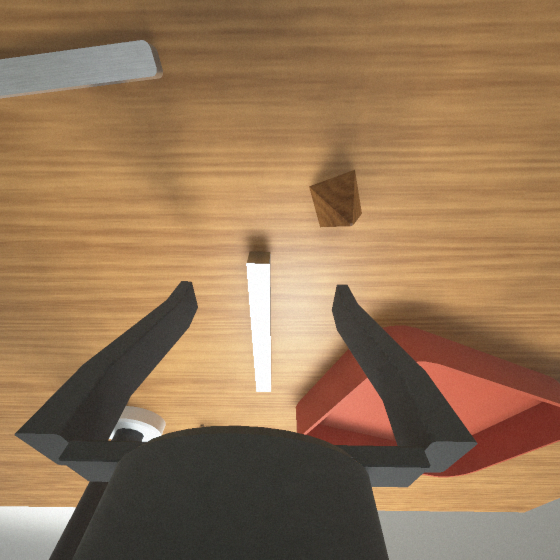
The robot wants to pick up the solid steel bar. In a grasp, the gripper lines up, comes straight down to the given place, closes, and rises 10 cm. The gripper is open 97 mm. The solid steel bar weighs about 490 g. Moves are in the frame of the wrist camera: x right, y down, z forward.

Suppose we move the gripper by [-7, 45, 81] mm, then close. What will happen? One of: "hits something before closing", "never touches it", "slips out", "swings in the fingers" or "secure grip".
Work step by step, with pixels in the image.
Open fingertips: [216, 333] and [309, 335]
Their height above the table: 7 mm
Way in: clear.
The fingers overlap it by 13 mm from their tips.
Width at the pads: 17 mm
Once gripped, the pads press on it head-on.
Weight: about 490 g
Center of mass: [262, 334], 3 mm horizontally from the middle of where it's gripped
The pads can hold that.
Answer: secure grip
